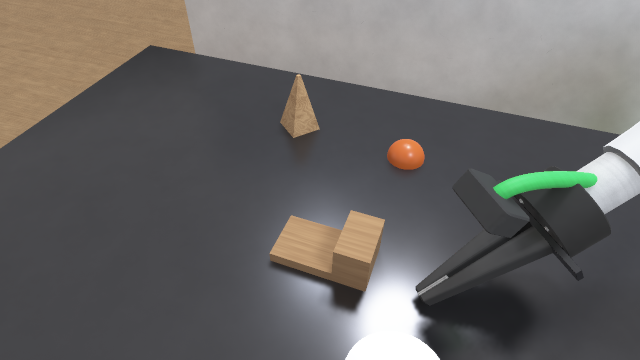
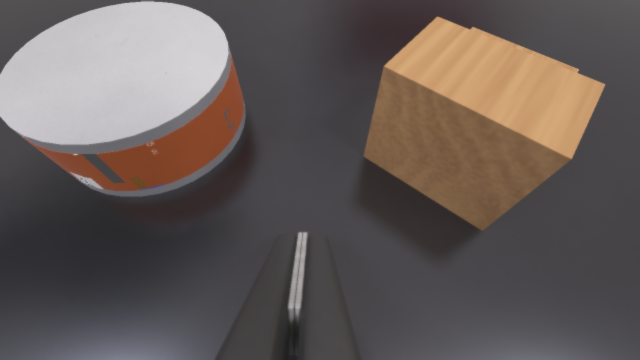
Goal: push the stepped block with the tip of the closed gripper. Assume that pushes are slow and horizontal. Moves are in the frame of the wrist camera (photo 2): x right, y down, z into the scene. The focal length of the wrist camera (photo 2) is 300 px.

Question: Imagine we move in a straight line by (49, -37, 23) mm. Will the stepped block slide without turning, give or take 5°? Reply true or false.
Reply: true
